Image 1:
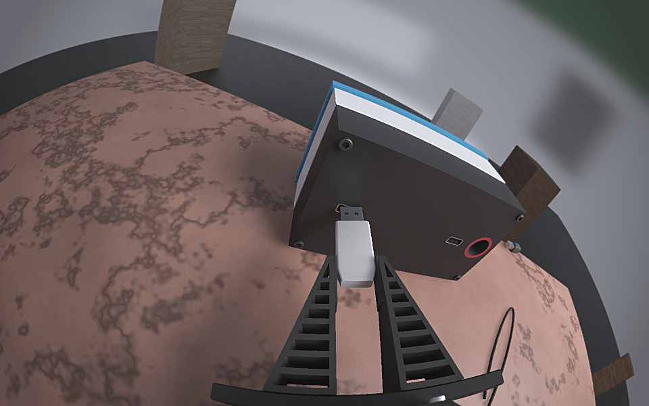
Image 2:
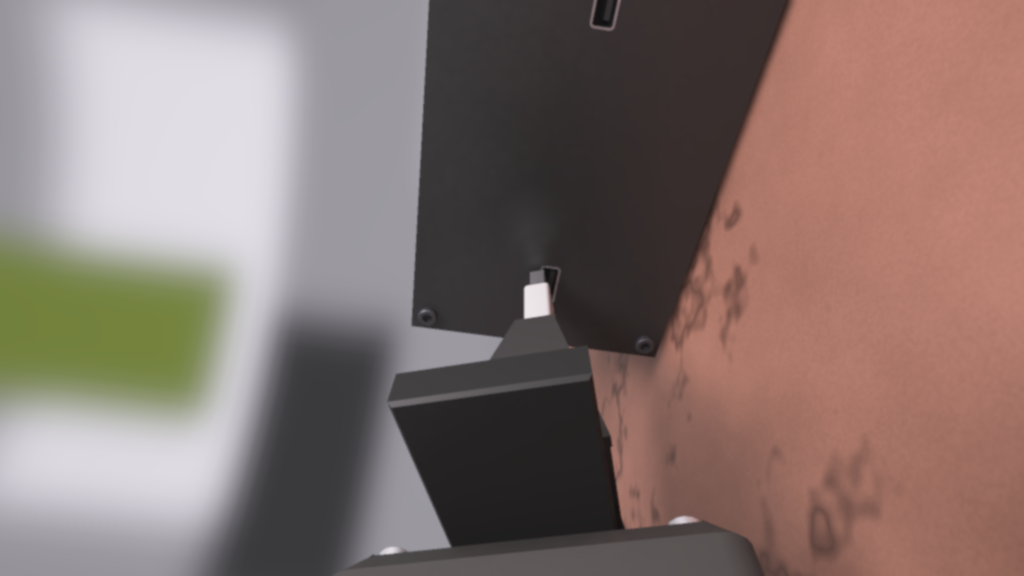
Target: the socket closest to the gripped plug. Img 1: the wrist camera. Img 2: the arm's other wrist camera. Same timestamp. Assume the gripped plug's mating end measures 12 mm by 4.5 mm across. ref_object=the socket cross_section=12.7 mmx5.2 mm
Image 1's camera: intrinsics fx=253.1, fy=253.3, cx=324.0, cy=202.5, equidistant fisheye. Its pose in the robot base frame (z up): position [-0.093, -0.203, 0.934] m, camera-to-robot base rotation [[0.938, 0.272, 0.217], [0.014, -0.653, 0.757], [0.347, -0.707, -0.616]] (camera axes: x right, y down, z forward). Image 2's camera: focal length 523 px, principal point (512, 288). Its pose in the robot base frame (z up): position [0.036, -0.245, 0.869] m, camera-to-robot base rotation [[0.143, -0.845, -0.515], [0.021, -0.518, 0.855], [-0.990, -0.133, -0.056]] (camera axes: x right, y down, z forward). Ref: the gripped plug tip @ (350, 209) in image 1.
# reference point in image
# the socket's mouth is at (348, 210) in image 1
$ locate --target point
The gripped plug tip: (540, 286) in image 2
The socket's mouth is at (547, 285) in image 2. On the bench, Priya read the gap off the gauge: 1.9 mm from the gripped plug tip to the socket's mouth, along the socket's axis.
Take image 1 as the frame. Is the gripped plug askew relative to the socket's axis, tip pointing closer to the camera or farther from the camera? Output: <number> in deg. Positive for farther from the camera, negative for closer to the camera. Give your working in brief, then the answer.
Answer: If it were straight, the gripped plug would be seen about 43° from end-on
It's seen about 43° from end-on
Its tail end leans 43 - 43 = 0°
So: 0
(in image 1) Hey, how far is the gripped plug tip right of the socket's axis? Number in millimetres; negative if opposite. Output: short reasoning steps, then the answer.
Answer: Tip at (350, 209), socket at (348, 210)
Gap along the axis ≈ 1.9 mm
Pushed straight in, it lands at (350, 207)
Its miss has a component of 2.3 px right
Scale that way ≈ 1.79 px/mm
Offset = 2.3 / 1.79 = 1.3 mm
So: 1.3
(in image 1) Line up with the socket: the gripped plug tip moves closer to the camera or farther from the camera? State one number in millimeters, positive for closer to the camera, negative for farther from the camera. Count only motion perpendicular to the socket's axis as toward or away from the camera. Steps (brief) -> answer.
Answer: Image 1: tip at (350, 209), socket at (348, 210)
Image 2: tip at (540, 286), socket at (547, 285)
Let g be the gap along the axis, d the offset away from image 1's camera, and s the offset to the right in image 1
s ≈ 1.3 mm
In image 1 it looks -0.4 mm out along the axis: 0.68 g + 0.74 d = -0.4
In image 2 it looks -2.5 mm across the axis (right is positive): 0.97 d - 0.24 s = -2.5
Solving: g = 1.9 mm, d = -2.3 mm
So: -2.3
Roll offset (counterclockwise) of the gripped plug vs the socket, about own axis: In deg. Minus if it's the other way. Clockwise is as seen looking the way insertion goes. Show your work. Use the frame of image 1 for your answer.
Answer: Across its tip, its midline runs from (339, 209) to (361, 209)
Matched to the socket, that would run from (340, 206) to (360, 212)
So it's rolled about 20° counterclockwise
So: 20
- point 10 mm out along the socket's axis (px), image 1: (349, 223)
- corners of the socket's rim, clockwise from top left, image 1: (339, 204), (360, 210), (356, 216), (336, 210)
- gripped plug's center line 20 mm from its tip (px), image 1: (352, 236)
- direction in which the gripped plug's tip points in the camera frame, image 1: [0.01, -0.65, 0.76]
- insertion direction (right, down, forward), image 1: [0.01, -0.65, 0.76]
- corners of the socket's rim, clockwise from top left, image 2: (543, 267), (559, 269), (551, 302), (536, 300)
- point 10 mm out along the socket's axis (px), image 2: (548, 301)
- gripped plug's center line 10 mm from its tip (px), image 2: (540, 303)
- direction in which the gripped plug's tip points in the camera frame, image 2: [0.02, -0.52, 0.86]
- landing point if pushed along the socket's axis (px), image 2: (539, 283)
